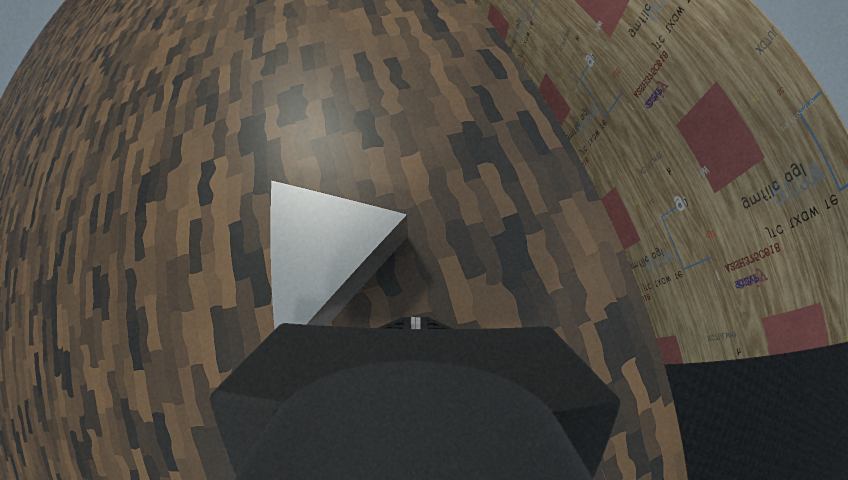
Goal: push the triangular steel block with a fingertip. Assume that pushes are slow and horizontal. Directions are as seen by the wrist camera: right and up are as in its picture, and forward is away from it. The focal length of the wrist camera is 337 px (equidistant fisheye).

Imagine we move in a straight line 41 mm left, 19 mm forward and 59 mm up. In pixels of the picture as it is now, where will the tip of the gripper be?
[342, 204]

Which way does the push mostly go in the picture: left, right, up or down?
up

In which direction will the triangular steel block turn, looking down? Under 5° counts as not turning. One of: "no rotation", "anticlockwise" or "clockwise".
anticlockwise

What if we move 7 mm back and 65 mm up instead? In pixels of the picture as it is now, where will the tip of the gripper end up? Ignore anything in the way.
[415, 184]
